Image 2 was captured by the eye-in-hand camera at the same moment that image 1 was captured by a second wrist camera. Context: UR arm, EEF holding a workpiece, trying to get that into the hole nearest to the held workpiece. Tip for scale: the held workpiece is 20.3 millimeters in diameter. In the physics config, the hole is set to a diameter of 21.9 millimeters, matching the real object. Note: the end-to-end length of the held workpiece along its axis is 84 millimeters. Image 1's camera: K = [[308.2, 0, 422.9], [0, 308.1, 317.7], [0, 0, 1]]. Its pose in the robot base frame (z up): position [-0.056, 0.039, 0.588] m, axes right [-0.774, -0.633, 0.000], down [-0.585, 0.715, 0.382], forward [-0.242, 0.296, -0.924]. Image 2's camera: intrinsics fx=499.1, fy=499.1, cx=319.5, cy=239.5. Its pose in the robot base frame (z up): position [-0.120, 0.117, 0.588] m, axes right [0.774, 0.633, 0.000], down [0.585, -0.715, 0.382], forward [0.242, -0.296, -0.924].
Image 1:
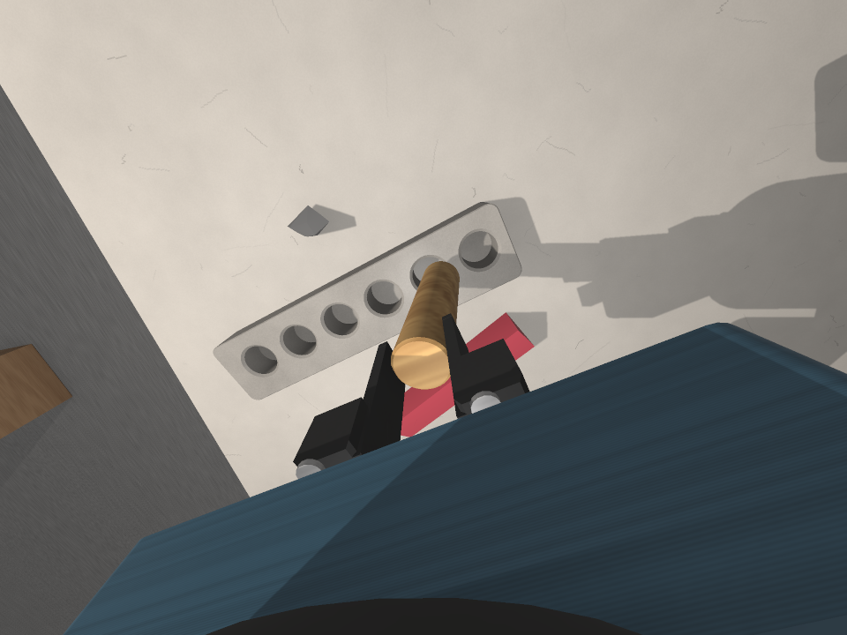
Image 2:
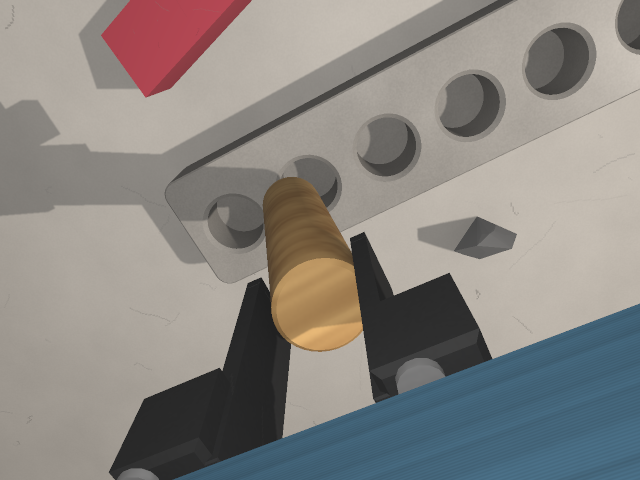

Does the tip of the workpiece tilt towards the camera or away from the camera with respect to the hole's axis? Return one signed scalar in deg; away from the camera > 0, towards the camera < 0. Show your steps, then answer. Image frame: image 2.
Tip at (291, 204)
50 mm back along its center line: (305, 251)
If it were straight, that would be at (281, 265)
The difference has a component of 16.1 px towards the camera
At about 3.5 px/mm, that's 16.1 / 3.5 = 4.6 mm
Its tail end leans asin(4.6 / 50) = 5° that way, so its tip points away from the camera
Final answer: 5
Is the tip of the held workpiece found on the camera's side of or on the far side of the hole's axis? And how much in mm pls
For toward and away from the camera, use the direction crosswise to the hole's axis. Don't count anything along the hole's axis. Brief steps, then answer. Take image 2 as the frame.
Image 2: tip at (291, 204), hole at (308, 187)
Image 1: tip at (441, 278), hole at (430, 275)
Let g be the gap along the axis, d the offset away from image 2's camera, and s the offset to the right in image 2
s ≈ -5.5 mm
In image 2 it looks 6.4 mm out along the axis: 0.28 g + 0.96 d + 0.05 s = 6.4
In image 1 it looks 2.0 mm out along the axis: 0.25 g - 0.94 d - 0.21 s = 2.0
Solving: g = 14.1 mm, d = 2.8 mm
Final answer: Far side, 2.8 mm
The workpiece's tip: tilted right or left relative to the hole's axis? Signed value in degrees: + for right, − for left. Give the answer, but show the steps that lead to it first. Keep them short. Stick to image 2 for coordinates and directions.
Tip at (291, 204)
50 mm back along its center line: (305, 251)
If it were straight, that would be at (281, 265)
The difference has a component of 22.7 px right
At about 3.86 px/mm, that's 22.7 / 3.86 = 5.9 mm
Its tail end leans asin(5.9 / 50) = 7° that way, so its tip points left
Final answer: -7
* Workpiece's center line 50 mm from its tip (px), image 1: (432, 318)
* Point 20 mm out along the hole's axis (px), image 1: (431, 285)
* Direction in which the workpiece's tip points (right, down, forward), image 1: [0.13, -0.45, 0.88]
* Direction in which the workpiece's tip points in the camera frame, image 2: [-0.13, -0.31, 0.94]
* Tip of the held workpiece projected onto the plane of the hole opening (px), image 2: (293, 193)
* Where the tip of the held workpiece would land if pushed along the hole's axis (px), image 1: (440, 272)
